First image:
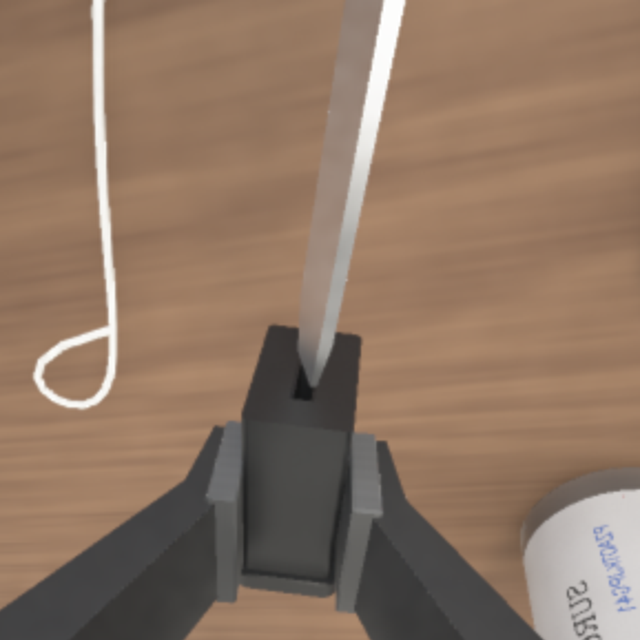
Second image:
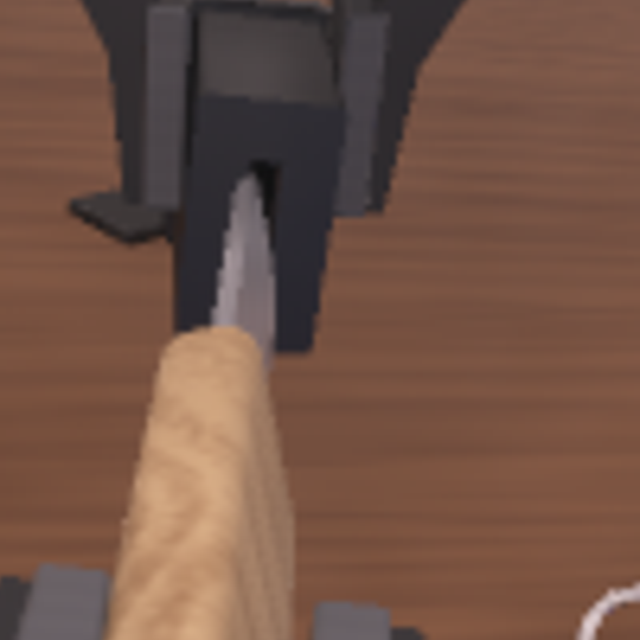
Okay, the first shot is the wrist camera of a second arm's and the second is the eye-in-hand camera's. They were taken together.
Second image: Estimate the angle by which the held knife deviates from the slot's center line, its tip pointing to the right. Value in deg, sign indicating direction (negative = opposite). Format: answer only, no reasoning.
5
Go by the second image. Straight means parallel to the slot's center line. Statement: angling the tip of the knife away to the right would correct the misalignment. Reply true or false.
false
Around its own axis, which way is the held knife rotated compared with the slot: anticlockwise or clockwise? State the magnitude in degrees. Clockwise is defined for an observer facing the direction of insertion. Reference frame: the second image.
18° anticlockwise
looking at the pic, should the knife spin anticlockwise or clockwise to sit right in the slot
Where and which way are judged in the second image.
clockwise
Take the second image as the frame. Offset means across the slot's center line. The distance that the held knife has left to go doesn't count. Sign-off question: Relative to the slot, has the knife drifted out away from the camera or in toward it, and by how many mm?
In toward the camera, 2 mm
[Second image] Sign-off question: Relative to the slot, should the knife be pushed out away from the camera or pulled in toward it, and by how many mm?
Out away from the camera, 2 mm
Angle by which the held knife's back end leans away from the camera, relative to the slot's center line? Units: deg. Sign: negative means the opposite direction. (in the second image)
-1
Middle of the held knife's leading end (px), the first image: [306, 368]
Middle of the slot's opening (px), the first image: [307, 372]
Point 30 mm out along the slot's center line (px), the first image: [324, 156]
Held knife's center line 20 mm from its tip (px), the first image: [330, 234]
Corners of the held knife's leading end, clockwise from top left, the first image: [297, 351], [303, 351], [316, 386], [310, 386]
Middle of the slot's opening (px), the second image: [257, 231]
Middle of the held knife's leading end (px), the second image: [260, 219]
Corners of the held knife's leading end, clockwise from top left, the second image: [247, 176], [256, 175], [272, 261], [264, 263]
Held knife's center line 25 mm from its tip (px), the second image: [249, 305]
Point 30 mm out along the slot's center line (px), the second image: [269, 339]
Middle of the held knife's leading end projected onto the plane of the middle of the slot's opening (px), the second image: [259, 213]
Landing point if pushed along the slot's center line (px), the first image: [306, 379]
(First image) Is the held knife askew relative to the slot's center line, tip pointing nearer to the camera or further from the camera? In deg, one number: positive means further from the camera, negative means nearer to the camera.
0
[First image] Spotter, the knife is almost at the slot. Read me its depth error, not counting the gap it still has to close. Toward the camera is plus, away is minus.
+2 mm
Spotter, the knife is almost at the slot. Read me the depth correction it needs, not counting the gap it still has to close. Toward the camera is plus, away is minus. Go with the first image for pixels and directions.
-2 mm
